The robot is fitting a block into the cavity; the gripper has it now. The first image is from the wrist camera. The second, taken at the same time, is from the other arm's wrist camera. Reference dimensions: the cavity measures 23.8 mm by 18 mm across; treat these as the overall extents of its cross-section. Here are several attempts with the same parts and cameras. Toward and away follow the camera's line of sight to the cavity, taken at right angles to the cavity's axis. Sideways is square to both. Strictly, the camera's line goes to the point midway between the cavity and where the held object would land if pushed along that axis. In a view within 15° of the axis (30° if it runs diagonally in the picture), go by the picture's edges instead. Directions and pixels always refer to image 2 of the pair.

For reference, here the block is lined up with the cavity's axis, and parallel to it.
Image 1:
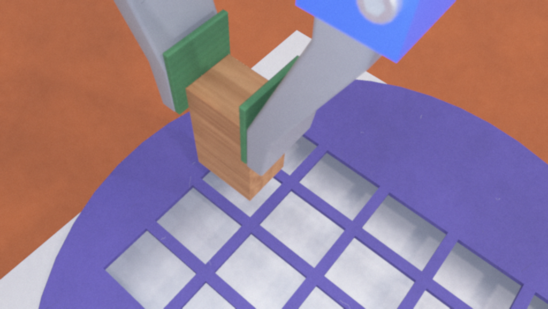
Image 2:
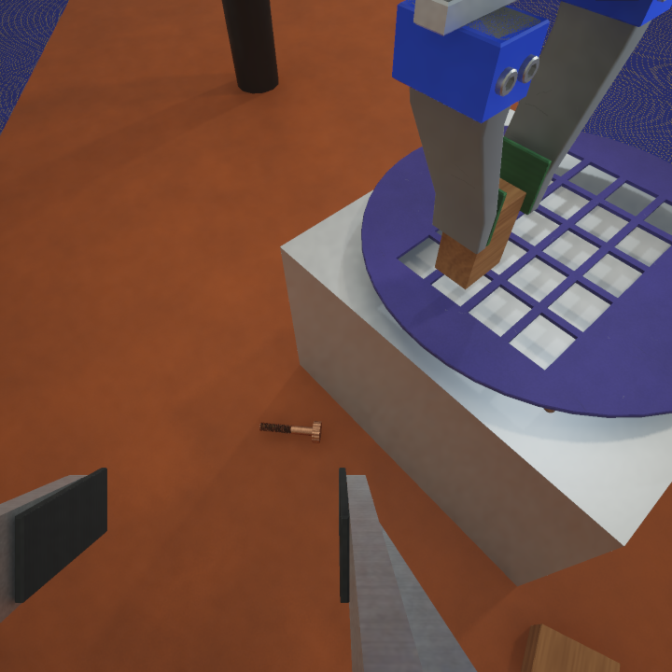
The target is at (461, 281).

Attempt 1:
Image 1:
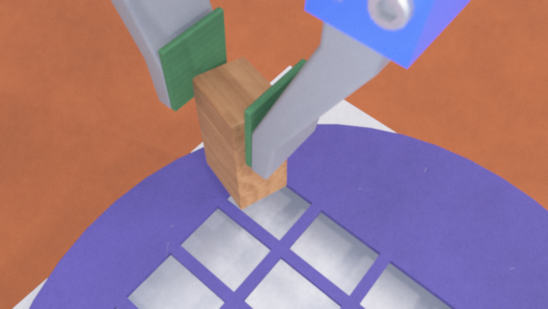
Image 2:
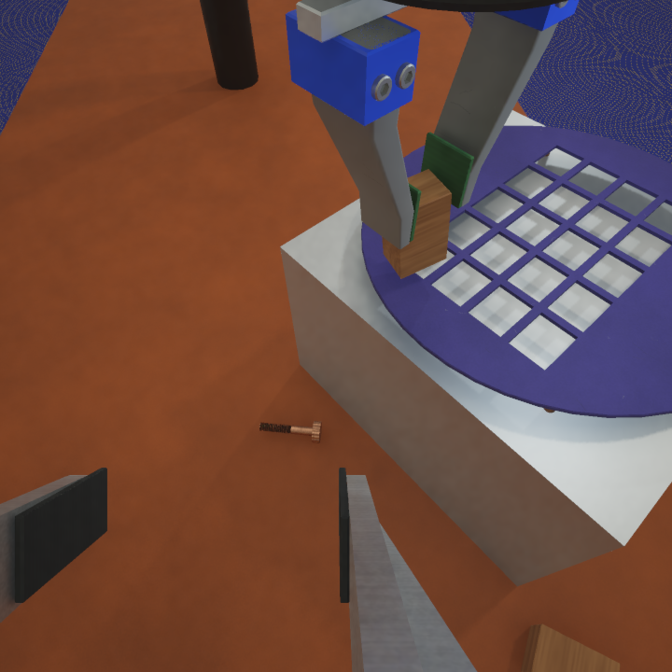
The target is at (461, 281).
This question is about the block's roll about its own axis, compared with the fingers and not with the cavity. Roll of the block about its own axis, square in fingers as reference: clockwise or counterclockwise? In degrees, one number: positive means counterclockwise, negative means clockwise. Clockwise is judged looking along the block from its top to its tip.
-18
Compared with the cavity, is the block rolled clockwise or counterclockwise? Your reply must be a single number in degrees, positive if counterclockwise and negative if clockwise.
-17
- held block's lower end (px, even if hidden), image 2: (414, 257)
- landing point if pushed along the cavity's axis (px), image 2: (412, 267)

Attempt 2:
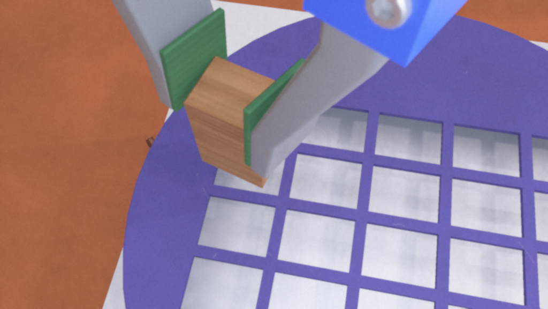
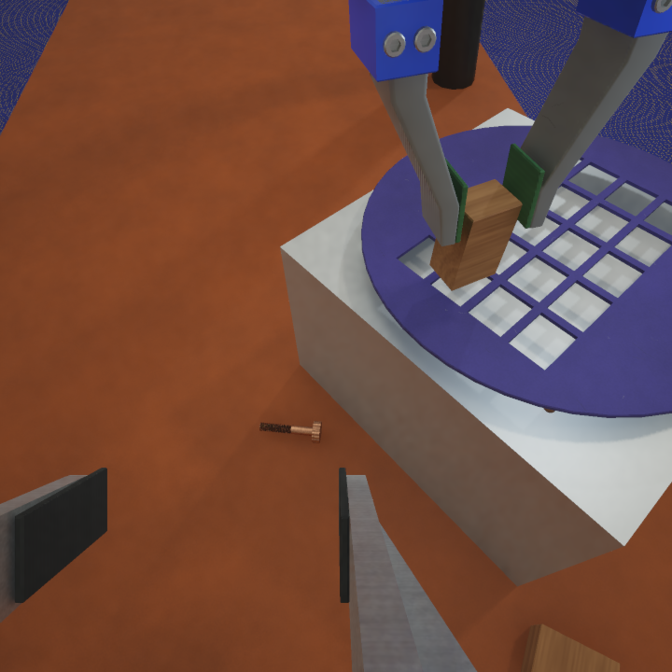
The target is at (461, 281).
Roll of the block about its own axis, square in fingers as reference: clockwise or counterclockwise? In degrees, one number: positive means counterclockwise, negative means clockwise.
13
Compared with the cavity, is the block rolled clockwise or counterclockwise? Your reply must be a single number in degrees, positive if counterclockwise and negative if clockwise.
-15
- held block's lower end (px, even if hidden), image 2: (461, 270)
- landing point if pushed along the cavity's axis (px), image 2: (458, 282)

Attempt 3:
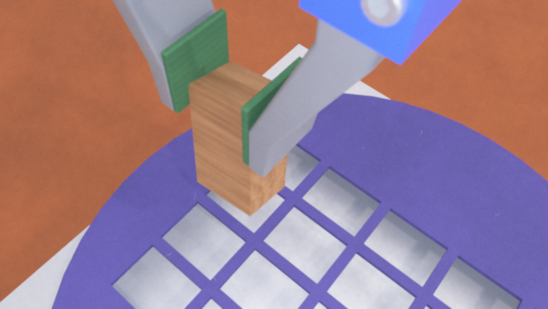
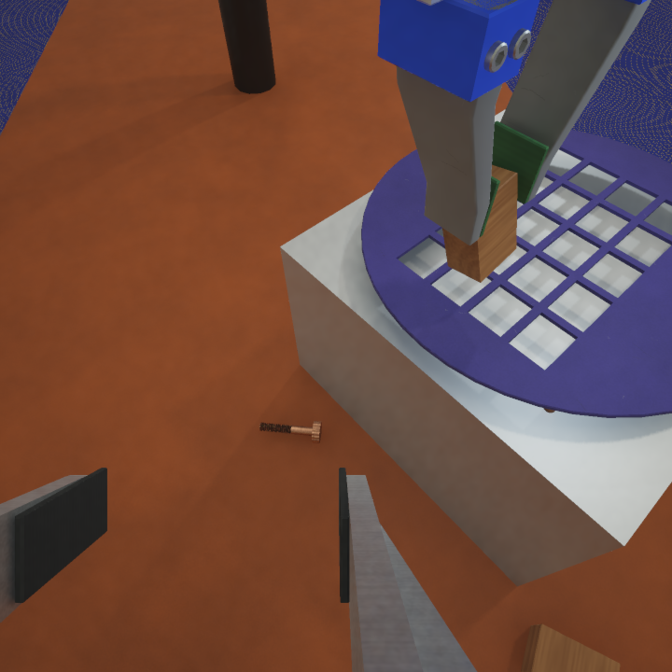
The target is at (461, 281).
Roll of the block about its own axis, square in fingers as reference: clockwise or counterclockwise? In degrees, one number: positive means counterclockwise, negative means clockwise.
-1
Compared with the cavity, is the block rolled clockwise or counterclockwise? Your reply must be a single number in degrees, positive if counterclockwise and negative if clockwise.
0
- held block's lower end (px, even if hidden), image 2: (481, 258)
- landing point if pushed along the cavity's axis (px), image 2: (472, 284)

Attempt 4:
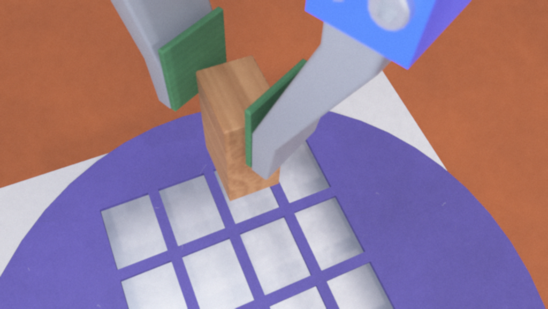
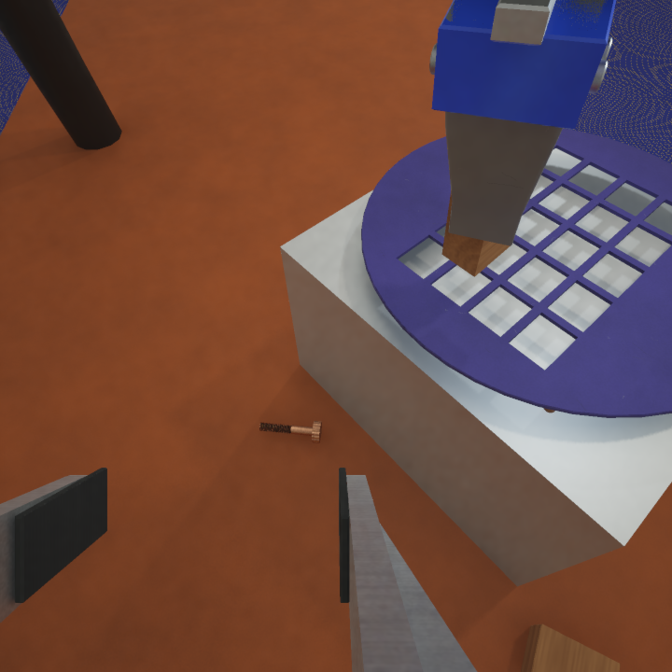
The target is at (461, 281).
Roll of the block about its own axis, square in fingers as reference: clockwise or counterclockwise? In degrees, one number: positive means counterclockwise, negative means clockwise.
-27
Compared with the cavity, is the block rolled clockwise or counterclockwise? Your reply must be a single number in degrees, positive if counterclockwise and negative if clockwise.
0
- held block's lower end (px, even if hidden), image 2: (476, 250)
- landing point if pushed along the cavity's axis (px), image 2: (465, 283)
